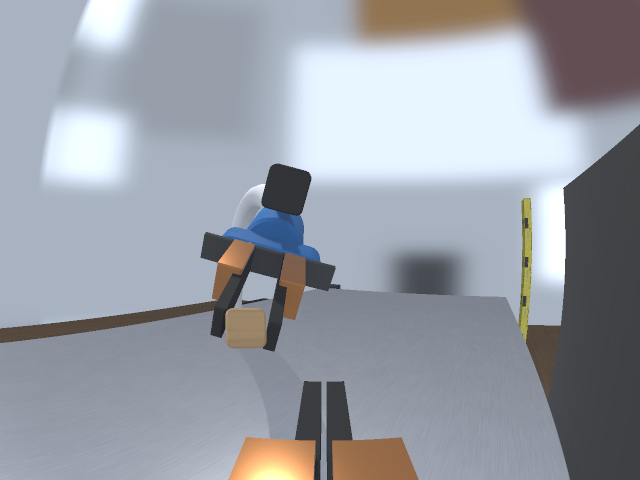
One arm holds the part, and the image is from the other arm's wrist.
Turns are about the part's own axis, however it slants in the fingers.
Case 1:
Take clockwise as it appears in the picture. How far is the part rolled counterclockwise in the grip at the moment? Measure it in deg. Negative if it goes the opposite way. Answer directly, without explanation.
15.2
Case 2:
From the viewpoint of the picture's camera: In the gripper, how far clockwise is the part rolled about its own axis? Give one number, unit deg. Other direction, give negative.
-15.2
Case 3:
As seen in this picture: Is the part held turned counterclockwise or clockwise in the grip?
Counterclockwise
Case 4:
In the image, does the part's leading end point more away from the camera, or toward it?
Toward
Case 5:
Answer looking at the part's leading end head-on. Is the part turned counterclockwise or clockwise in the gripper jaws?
Counterclockwise
